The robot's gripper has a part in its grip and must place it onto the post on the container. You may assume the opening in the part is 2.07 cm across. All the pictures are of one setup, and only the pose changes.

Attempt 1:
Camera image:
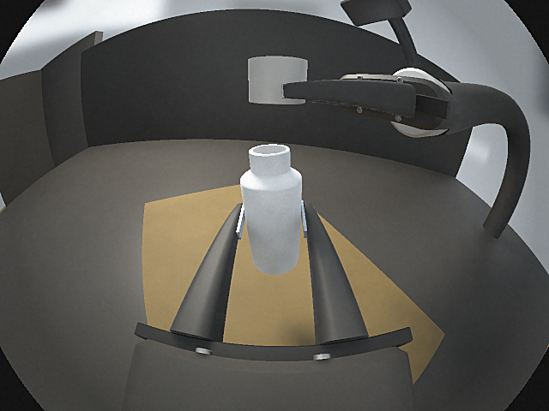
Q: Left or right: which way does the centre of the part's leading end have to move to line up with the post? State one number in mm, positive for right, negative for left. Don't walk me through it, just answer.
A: -4.7
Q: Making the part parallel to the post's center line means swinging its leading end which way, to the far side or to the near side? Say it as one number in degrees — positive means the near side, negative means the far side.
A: 5.0
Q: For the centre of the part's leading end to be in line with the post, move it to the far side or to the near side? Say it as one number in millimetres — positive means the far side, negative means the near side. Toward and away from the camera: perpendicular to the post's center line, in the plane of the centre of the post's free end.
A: 0.1

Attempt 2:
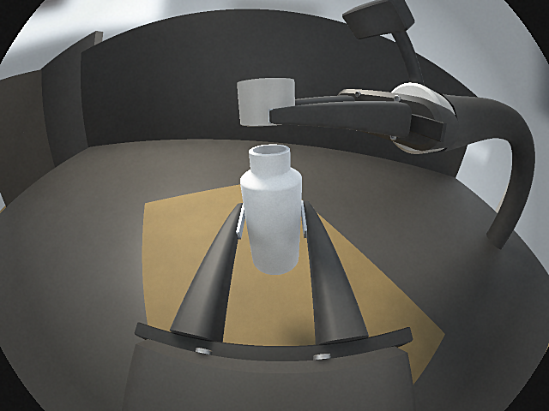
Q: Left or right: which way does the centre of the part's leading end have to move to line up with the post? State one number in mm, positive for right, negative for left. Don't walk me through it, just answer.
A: 0.0
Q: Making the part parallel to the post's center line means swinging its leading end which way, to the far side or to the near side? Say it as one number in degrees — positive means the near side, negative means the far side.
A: 0.0
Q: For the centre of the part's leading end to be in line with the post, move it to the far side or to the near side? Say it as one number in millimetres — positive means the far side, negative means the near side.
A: 0.0

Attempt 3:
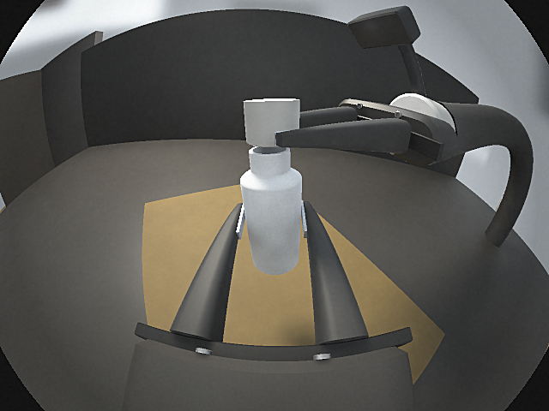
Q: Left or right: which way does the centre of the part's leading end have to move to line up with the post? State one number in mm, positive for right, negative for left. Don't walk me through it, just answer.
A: -1.9
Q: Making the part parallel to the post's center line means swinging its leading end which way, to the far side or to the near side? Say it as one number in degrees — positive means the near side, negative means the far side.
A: 1.8
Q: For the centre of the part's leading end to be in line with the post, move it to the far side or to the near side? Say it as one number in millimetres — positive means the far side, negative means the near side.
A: -0.9

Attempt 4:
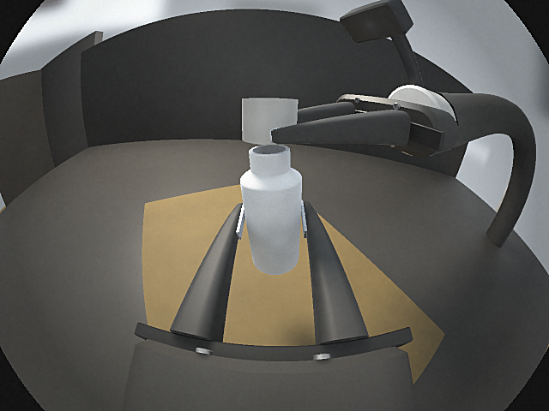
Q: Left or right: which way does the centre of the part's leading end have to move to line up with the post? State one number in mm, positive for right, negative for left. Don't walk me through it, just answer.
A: -0.1
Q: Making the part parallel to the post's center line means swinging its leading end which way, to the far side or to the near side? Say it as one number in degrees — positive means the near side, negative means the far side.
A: -1.4
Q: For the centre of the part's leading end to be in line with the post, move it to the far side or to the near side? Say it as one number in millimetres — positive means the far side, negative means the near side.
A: 0.1

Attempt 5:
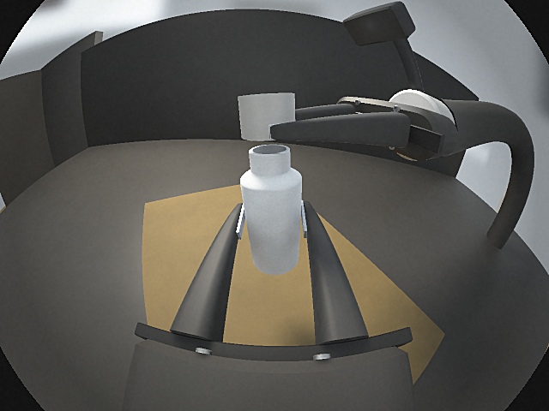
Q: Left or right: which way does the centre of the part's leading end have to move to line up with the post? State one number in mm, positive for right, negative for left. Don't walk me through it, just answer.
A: 0.0
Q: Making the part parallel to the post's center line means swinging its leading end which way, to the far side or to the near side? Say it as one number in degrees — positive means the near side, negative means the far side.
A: 0.0
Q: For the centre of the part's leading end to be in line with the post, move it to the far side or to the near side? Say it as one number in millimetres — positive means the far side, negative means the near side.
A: 0.1

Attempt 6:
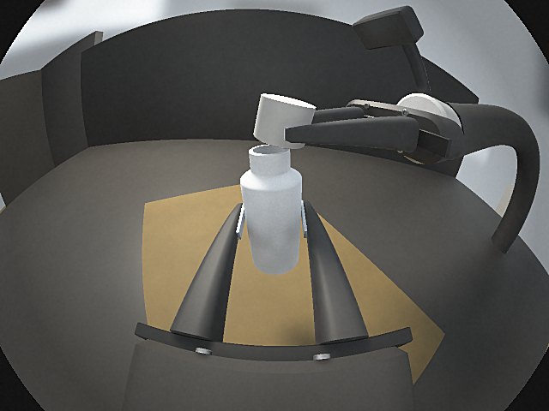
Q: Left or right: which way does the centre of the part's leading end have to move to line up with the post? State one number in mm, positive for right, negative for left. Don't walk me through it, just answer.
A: -5.0
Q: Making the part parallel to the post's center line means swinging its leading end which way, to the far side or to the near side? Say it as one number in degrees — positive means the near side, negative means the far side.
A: 6.4
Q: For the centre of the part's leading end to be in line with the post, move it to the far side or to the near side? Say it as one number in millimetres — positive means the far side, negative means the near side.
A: -2.1
